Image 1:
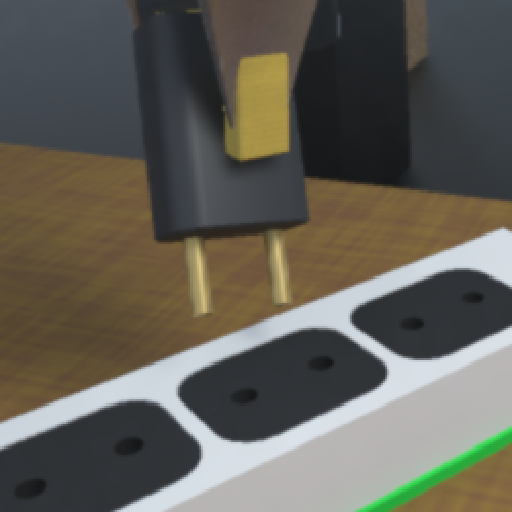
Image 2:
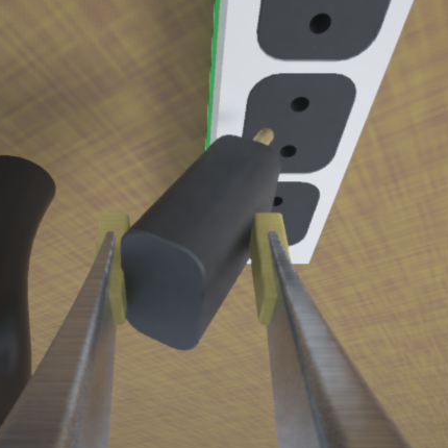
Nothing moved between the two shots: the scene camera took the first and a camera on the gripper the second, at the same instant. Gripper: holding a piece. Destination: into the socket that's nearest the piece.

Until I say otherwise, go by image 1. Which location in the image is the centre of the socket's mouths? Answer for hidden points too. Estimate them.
(283, 379)
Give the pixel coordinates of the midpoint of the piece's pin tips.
(243, 311)
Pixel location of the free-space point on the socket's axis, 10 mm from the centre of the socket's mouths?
(280, 339)
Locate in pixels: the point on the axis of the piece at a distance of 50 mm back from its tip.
(216, 89)
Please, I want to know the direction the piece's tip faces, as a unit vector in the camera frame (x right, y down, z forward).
[0.15, 0.98, -0.15]
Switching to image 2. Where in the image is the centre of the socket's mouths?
(293, 129)
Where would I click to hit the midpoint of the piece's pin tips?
(261, 161)
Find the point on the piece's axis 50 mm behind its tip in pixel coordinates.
(189, 256)
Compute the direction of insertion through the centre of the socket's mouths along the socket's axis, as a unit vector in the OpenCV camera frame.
[0.00, -0.81, 0.59]
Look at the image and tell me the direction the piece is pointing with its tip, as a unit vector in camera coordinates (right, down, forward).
[0.46, -0.57, 0.68]
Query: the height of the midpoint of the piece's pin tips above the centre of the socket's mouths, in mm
13 mm
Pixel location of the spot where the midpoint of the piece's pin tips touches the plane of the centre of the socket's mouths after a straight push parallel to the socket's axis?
(257, 134)
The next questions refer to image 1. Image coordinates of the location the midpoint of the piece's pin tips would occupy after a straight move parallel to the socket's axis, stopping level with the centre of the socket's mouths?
(249, 361)
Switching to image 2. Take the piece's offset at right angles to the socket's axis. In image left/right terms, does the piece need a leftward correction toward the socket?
No
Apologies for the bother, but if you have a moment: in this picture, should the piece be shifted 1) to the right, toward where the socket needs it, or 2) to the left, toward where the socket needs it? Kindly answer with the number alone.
1
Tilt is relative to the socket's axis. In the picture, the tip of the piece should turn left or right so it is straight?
left
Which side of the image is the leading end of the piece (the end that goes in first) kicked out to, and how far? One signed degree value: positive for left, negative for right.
-22°
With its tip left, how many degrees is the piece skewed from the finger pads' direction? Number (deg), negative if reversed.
-28
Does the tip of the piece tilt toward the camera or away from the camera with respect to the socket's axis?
Away
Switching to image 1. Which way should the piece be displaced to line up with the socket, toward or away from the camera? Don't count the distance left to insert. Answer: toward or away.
toward
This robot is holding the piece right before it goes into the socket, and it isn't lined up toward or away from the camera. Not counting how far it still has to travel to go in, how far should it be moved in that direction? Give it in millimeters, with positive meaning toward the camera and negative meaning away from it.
+9 mm
